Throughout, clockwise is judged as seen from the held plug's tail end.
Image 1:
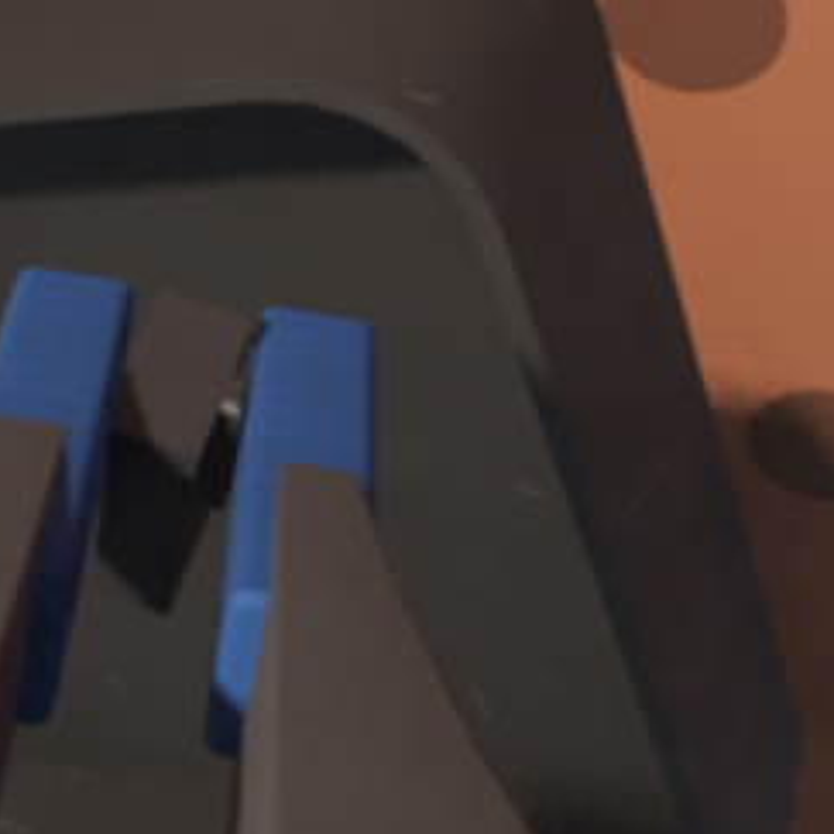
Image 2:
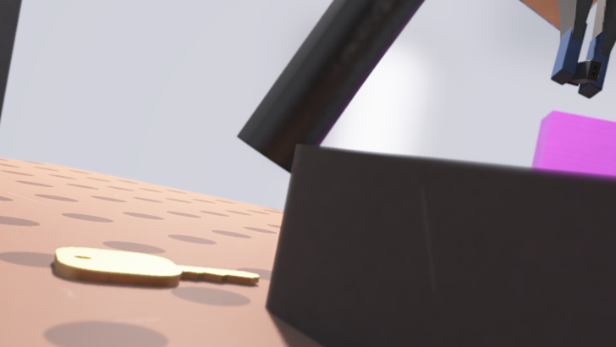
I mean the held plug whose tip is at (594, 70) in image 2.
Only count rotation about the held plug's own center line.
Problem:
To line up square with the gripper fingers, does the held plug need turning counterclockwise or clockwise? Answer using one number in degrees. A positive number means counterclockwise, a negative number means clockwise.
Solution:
+12
